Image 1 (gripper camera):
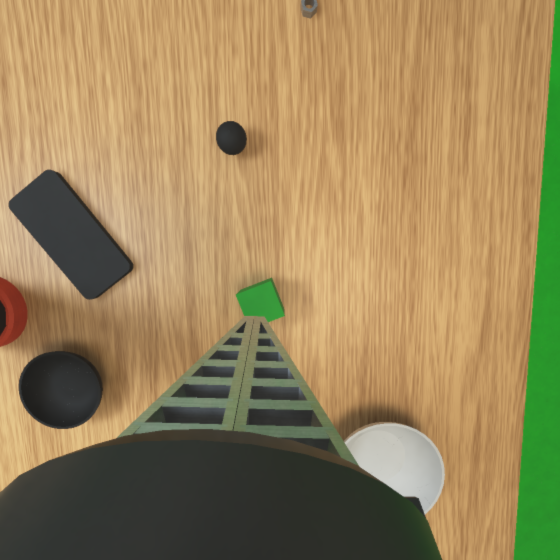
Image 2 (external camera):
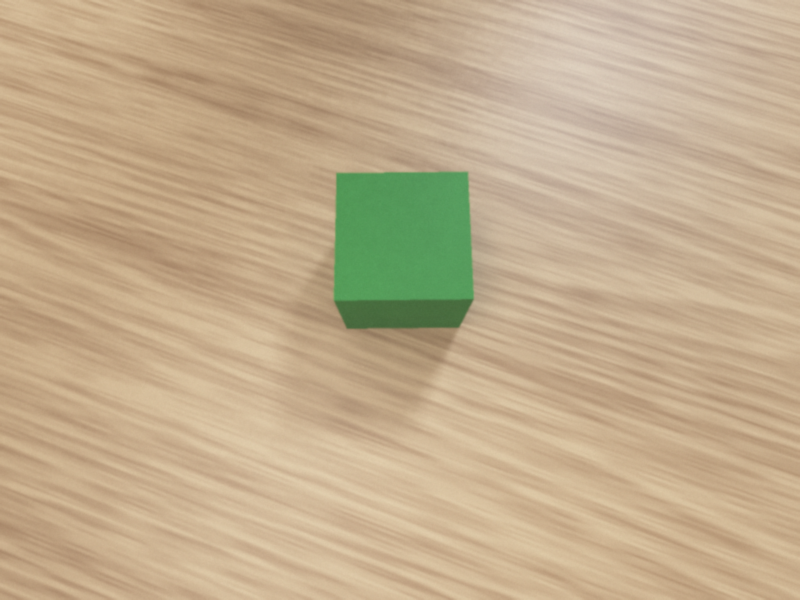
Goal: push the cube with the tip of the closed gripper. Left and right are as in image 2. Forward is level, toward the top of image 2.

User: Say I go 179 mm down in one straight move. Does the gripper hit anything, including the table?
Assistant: Yes.
